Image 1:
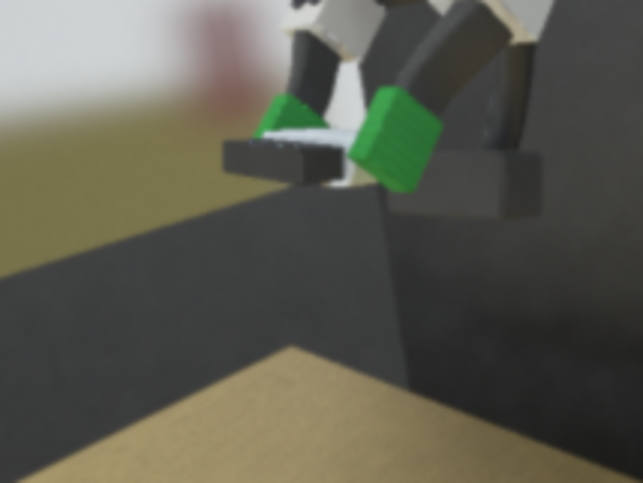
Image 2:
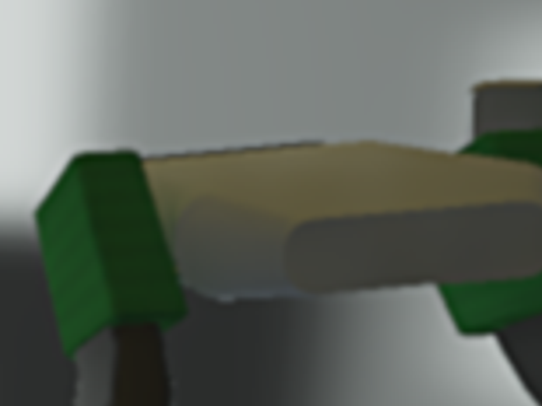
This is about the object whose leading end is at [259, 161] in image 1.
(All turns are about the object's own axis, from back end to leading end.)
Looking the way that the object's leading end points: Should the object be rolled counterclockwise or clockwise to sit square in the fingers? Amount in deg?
clockwise, 3°

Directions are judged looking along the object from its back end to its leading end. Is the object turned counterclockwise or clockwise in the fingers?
counterclockwise

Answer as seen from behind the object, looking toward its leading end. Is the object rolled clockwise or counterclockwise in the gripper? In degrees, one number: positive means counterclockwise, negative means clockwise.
3
